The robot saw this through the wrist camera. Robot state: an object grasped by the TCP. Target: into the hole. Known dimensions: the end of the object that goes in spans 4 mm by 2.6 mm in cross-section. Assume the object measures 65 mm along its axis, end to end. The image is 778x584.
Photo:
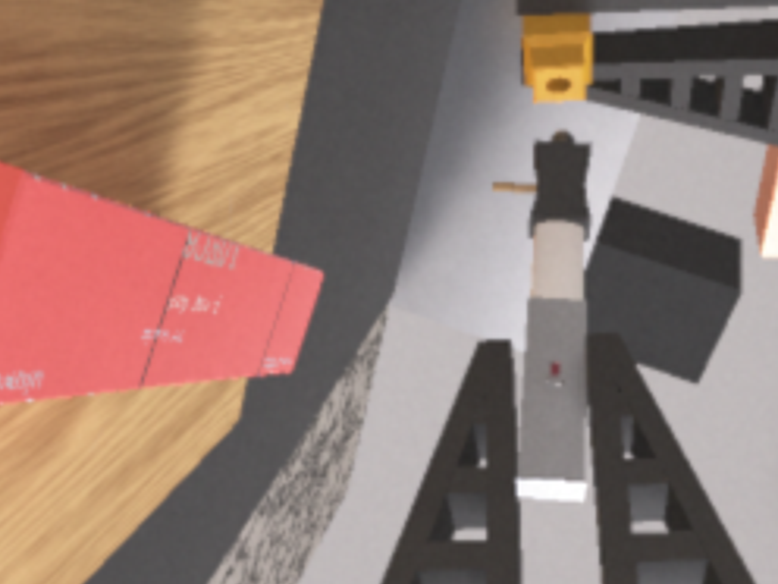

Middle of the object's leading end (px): (562, 134)
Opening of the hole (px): (558, 85)
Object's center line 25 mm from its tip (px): (558, 246)
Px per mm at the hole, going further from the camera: 4.9
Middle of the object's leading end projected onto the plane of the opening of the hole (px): (561, 76)
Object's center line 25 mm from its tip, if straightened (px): (566, 249)

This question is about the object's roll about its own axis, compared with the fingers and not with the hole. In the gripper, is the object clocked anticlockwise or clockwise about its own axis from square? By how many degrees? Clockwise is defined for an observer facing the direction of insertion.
Can't tell exactly from this view: probably between 29 degrees clockwise and 9 degrees anticlockwise. I'd look again from closer, or from another side.

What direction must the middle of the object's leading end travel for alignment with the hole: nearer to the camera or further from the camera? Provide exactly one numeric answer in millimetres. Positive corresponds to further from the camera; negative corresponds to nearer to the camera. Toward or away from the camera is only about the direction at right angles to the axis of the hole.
+1.8

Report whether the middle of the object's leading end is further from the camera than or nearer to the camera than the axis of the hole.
Nearer

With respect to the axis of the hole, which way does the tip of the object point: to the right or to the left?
Right

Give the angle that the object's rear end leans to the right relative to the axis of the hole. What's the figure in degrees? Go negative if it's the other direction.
-3

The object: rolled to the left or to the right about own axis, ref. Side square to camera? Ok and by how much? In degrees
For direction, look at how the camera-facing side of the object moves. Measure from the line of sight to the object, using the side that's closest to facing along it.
Can't tell exactly from this view: somewhere between 14 degrees left and 24 degrees right. A closer look or another angle would help.

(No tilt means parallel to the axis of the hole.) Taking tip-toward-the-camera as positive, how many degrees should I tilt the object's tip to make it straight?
2 degrees

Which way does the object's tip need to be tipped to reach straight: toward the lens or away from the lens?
Toward the lens, by 2°.

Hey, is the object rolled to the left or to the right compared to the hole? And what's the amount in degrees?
Unclear from this view: somewhere between 24 degrees left and 14 degrees right. I'd look again from closer, or from another side.
